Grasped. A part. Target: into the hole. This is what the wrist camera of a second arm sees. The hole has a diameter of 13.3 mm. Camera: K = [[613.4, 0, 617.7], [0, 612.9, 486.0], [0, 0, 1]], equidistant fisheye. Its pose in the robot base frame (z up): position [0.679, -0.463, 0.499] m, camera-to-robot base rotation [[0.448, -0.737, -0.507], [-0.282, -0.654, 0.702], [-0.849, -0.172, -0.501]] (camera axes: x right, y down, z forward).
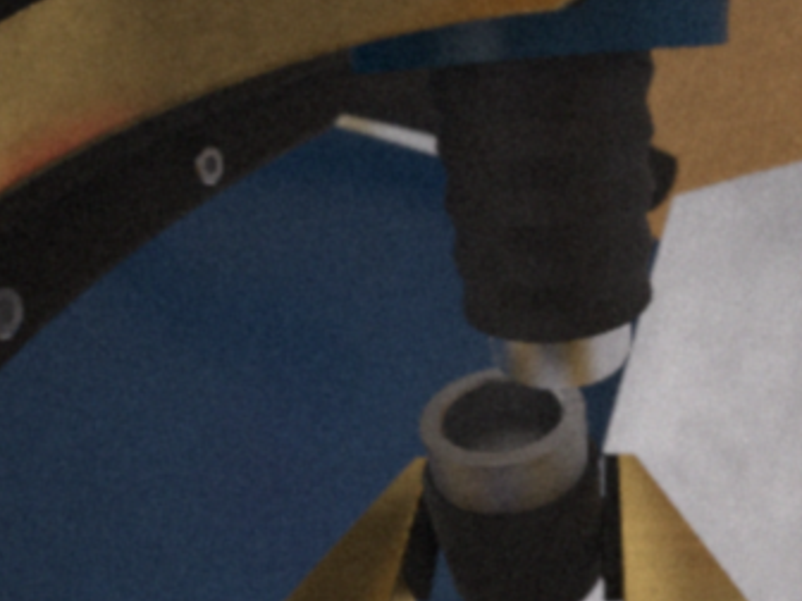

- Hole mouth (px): [501, 411]
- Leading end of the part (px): [561, 350]
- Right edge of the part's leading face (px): [625, 342]
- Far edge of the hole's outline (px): [499, 378]
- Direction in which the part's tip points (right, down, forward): [0.02, 0.70, 0.72]
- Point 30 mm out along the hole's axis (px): [463, 132]
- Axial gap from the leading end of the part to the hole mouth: 11.6 mm
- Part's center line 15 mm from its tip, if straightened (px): [550, 183]
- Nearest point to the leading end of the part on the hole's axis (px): [486, 316]
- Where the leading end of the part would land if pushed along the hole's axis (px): [569, 452]
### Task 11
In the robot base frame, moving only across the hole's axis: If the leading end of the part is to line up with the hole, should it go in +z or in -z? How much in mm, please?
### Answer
4.9 mm +z
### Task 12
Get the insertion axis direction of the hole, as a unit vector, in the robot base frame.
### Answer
[-0.88, 0.00, -0.48]
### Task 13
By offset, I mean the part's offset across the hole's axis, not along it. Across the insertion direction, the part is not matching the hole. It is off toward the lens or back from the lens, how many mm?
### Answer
Toward the lens, 8.4 mm.
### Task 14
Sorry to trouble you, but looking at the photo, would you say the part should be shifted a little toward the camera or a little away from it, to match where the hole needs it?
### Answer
away
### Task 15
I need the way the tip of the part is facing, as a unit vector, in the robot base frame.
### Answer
[-0.87, 0.04, -0.49]
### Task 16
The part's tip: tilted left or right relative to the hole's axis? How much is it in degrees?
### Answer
1 degree right
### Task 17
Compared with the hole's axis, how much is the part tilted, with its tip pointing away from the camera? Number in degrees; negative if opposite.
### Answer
3
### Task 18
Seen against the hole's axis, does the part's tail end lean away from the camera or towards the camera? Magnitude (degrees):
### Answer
3 degrees towards
